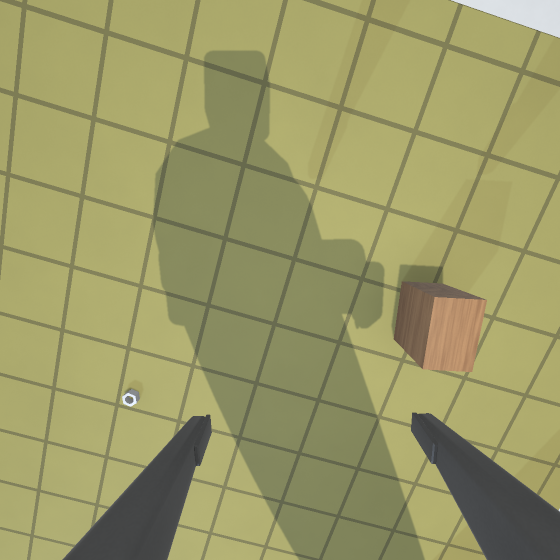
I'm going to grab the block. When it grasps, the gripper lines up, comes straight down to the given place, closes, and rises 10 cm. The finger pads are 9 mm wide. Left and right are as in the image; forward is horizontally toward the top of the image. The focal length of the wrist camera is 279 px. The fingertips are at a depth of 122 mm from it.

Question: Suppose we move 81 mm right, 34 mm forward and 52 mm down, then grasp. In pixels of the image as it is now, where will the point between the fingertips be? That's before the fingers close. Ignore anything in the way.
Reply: (441, 312)

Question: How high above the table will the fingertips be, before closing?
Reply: 23 mm

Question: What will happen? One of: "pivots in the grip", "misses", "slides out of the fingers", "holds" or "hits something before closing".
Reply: holds
